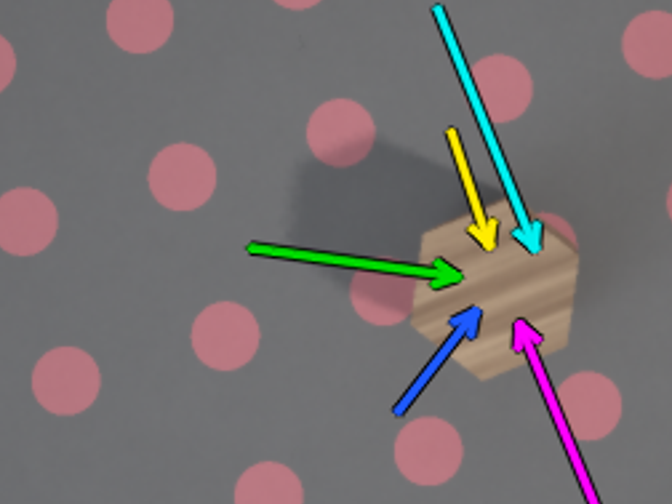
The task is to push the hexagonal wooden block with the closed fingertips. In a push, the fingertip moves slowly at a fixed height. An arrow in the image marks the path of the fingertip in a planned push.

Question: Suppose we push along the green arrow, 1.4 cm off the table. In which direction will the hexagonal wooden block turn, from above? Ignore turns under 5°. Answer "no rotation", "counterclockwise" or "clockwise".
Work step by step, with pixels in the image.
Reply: The push goes from (251, 248) to (457, 276).
In the image, it goes mostly right.
The center of mass is at (498, 280).
The push's line passes through the center of mass.
Pushing right, through the center of mass, slides it with almost no turn.
Answer: no rotation
